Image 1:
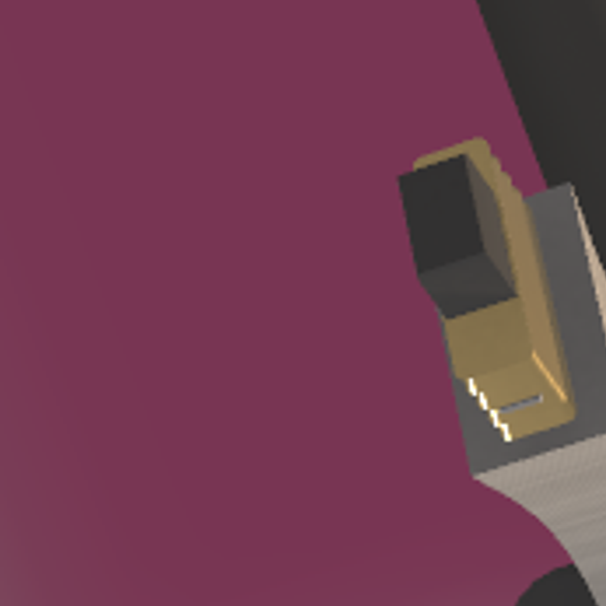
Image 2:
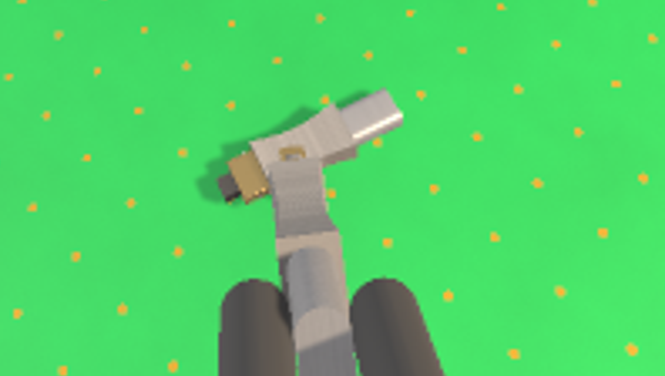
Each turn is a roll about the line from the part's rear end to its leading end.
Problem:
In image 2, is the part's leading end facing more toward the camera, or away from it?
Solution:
Away

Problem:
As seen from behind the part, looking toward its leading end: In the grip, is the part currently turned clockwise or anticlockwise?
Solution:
Anticlockwise

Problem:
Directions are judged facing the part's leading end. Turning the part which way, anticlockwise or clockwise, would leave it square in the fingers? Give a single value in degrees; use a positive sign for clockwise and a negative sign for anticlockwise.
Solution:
-7
